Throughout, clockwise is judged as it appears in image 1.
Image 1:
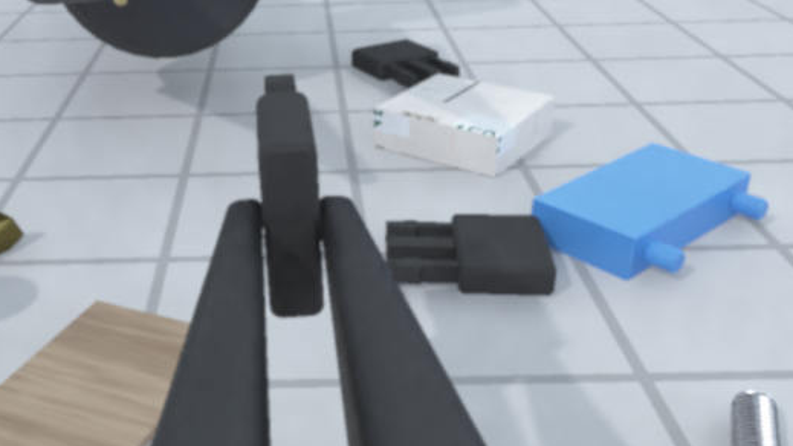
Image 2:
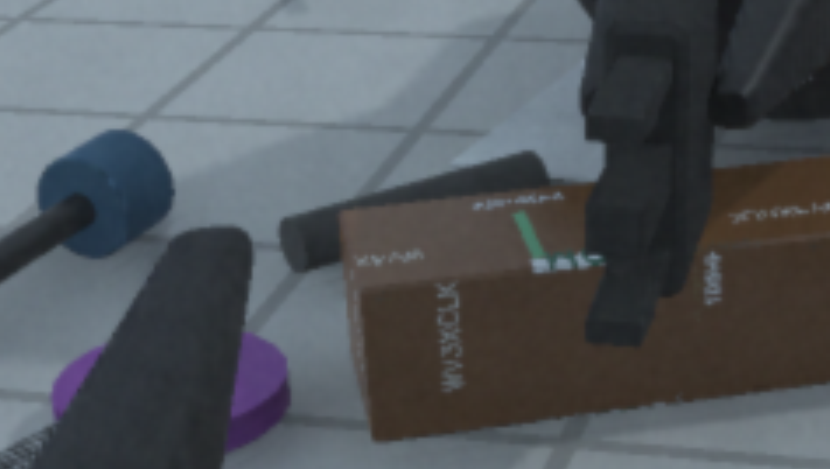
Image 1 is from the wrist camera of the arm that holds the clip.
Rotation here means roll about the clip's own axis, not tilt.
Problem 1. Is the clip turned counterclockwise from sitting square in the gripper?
Yes
